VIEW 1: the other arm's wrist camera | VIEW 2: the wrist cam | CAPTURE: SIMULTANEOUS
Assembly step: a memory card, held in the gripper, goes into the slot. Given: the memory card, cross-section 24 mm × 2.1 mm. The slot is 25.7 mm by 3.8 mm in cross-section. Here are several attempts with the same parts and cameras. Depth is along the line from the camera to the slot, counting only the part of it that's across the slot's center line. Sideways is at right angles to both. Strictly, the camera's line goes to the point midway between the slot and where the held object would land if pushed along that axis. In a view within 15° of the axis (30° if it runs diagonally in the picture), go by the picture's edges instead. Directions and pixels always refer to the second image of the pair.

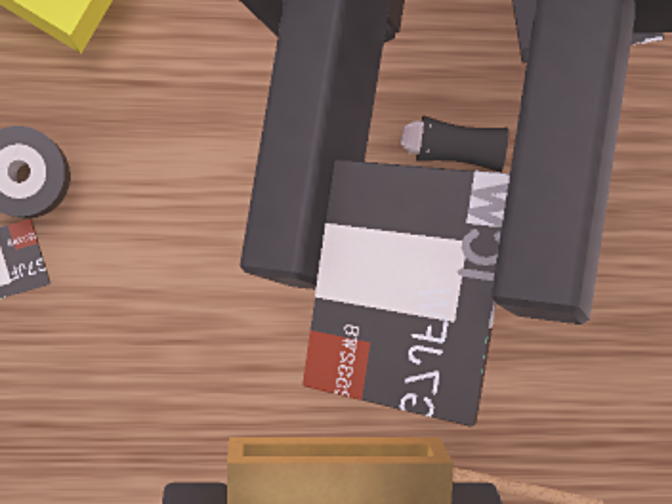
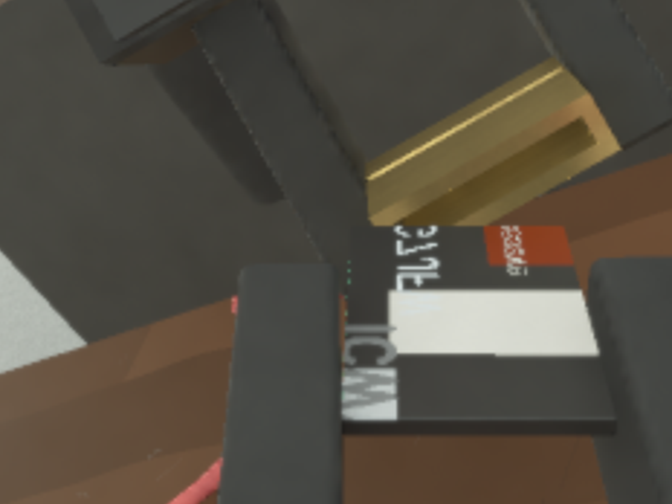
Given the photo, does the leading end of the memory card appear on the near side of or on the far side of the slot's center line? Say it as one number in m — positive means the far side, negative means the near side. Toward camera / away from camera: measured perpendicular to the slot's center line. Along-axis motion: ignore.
0.0018
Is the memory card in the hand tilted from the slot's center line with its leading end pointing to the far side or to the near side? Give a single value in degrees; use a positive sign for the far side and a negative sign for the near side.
-10
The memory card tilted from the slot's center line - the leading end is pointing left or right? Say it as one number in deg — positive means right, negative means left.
6
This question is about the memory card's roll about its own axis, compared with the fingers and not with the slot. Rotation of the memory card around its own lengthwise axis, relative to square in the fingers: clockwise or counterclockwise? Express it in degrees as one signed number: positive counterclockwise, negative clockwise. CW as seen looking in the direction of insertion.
0
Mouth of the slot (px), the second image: (494, 183)
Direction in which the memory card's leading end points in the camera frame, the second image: [0.02, -0.35, 0.94]

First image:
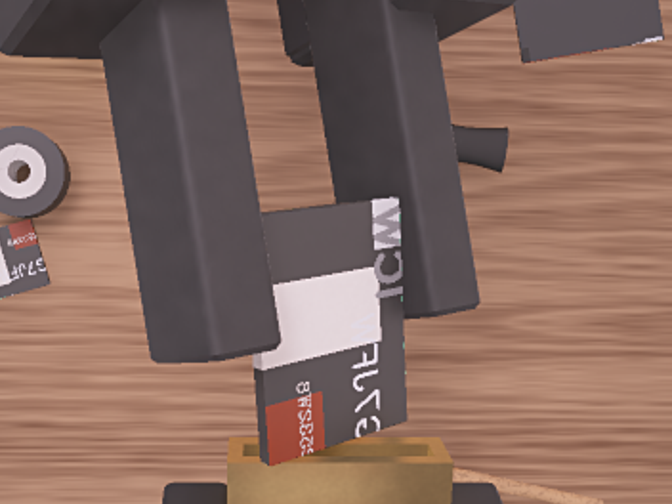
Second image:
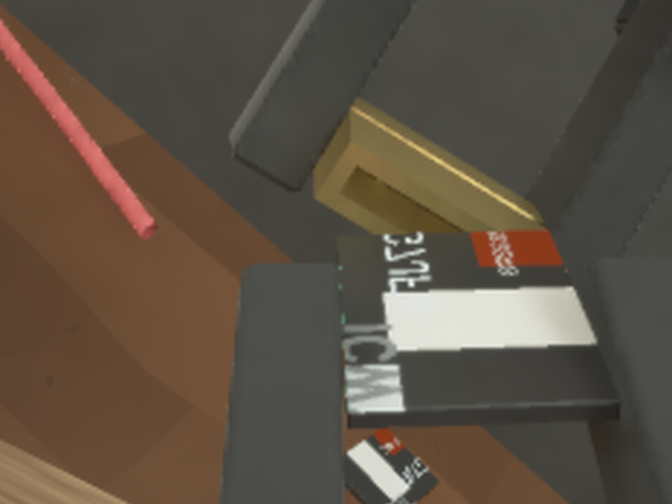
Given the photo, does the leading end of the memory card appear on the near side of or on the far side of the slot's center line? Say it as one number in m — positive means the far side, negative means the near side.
0.0000
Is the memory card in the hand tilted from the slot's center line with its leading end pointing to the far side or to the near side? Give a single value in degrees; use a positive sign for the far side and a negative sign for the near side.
-6
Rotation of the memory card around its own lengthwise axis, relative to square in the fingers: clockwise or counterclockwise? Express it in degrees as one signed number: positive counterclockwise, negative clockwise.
0
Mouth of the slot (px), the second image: (442, 236)
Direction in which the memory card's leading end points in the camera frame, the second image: [-0.04, -0.28, 0.96]

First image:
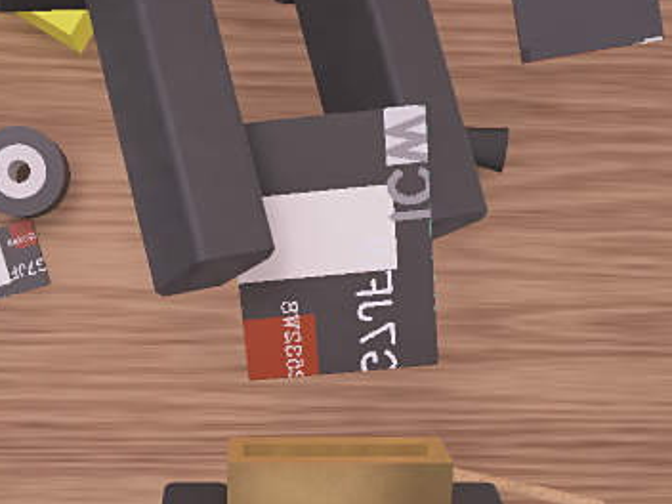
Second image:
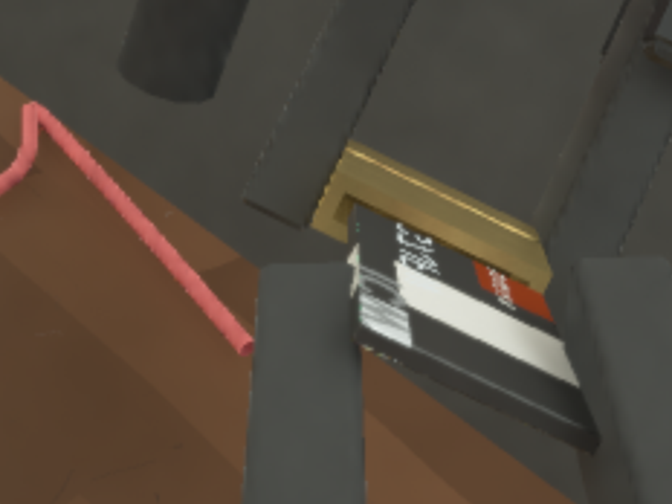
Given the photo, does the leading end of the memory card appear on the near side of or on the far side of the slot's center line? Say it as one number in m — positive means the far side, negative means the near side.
-0.0029
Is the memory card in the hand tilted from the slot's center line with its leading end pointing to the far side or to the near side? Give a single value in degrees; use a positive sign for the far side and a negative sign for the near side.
-5
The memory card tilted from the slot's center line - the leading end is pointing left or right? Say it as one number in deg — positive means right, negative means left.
-4
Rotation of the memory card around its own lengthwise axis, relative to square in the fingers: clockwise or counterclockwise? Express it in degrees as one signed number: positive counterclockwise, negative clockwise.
-28
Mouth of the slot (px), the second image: (430, 250)
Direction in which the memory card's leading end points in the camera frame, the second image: [-0.01, -0.15, 0.99]

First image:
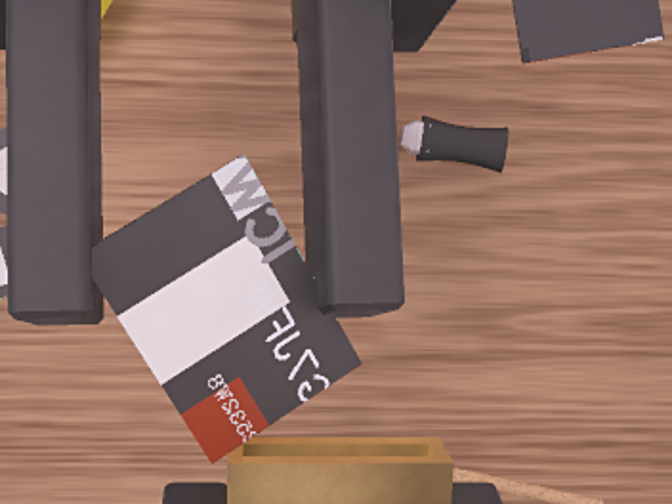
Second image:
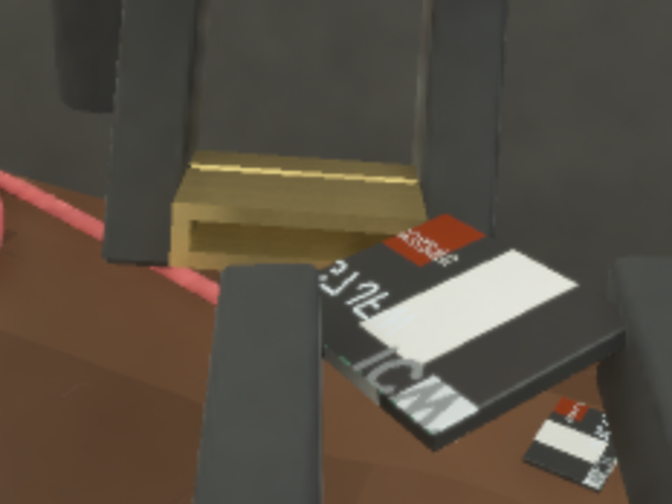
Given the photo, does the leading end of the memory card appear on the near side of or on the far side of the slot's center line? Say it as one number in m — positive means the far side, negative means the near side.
-0.0004
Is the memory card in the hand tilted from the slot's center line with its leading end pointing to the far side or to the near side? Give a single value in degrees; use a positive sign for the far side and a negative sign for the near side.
-1
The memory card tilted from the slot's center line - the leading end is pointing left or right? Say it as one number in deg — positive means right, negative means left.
-30
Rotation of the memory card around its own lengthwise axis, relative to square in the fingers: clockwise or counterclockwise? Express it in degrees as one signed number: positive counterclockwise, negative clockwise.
10
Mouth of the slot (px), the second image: (298, 243)
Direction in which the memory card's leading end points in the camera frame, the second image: [-0.50, -0.16, 0.85]

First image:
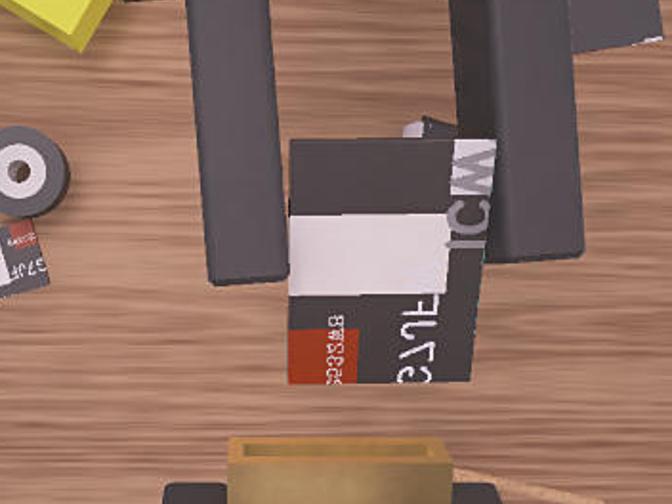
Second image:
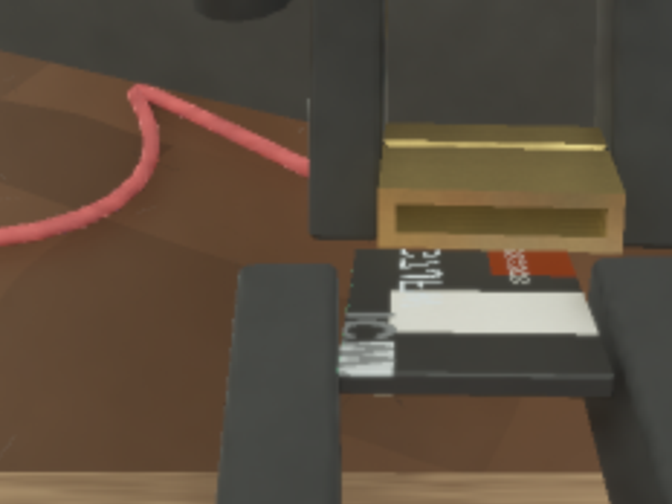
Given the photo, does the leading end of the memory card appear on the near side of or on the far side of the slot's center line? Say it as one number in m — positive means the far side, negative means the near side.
-0.0006
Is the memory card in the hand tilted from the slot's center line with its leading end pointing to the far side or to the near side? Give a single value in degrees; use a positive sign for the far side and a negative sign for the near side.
8
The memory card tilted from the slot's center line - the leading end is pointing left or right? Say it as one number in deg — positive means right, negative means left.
-1
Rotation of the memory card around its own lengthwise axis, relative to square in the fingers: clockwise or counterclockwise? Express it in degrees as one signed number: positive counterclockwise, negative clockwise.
0
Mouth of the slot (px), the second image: (500, 220)
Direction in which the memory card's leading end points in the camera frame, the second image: [0.05, -0.13, 0.99]

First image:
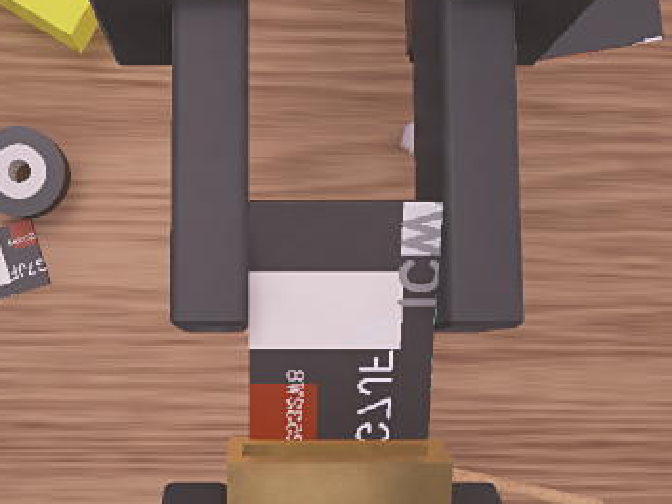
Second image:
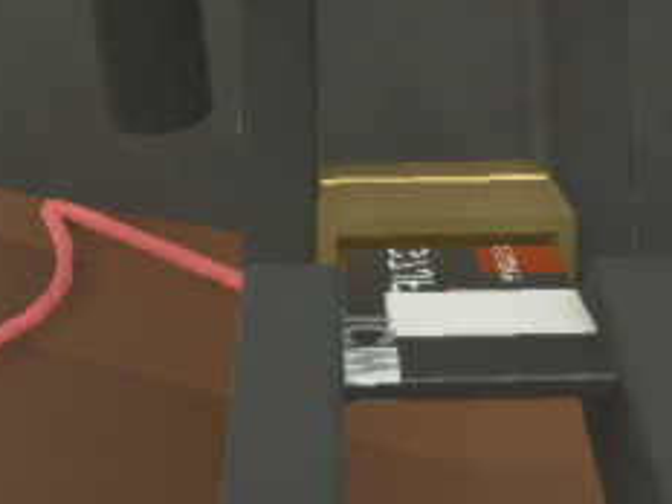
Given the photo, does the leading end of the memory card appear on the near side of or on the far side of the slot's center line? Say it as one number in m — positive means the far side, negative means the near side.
0.0000
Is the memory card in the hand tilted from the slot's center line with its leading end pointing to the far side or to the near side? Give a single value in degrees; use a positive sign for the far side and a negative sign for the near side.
0
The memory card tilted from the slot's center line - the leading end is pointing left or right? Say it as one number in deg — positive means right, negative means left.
0
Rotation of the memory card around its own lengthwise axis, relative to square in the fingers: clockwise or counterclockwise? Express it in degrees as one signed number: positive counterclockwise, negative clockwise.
0
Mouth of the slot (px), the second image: (446, 250)
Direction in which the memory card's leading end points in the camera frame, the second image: [-0.01, -0.15, 0.99]
